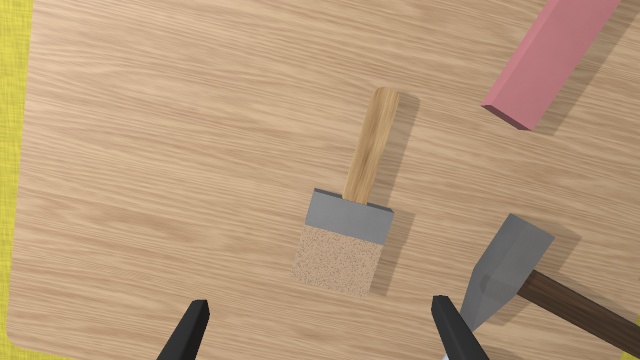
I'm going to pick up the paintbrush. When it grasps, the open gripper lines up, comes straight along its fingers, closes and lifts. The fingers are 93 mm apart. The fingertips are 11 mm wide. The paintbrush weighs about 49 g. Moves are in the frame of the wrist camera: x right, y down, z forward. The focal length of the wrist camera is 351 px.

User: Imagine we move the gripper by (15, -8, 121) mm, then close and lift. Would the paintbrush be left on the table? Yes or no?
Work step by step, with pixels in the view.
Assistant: Open fingertips: (278, 239) and (400, 237)
Their height above the table: 6 mm
Way in: clear.
The fingers overlap it by 8 mm from their tips.
Width at the pads: 66 mm
Once gripped, the pads press on it about 15° from head-on.
Weight: about 49 g
Center of mass: (349, 213)
The pads can hold that.
Answer: No

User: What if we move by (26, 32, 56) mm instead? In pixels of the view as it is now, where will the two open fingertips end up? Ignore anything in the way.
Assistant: (285, 327) and (446, 324)

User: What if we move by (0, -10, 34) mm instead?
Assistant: (229, 263) and (410, 260)

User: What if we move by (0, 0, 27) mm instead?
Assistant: (225, 288) and (414, 285)

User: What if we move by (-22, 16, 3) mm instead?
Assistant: (160, 341) and (378, 337)

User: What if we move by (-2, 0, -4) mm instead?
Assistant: (200, 310) and (429, 306)

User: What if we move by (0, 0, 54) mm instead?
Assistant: (238, 272) and (401, 269)

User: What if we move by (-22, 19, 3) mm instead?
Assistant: (160, 350) and (378, 346)

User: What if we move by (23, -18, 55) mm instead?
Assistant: (279, 241) and (441, 238)
